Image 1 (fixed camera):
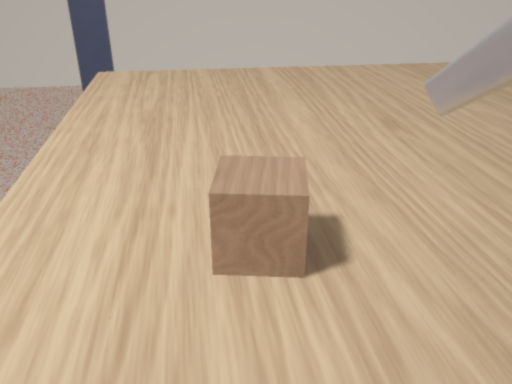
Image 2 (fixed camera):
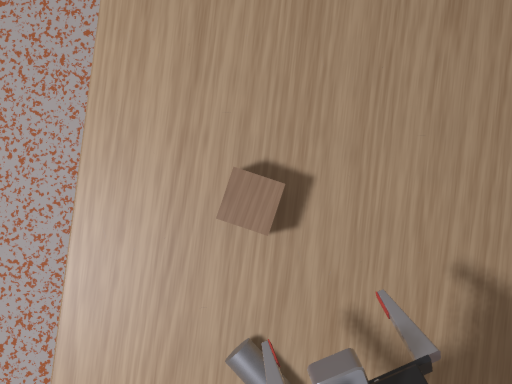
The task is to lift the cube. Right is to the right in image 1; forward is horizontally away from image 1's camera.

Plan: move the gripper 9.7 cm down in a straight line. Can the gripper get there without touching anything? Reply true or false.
true
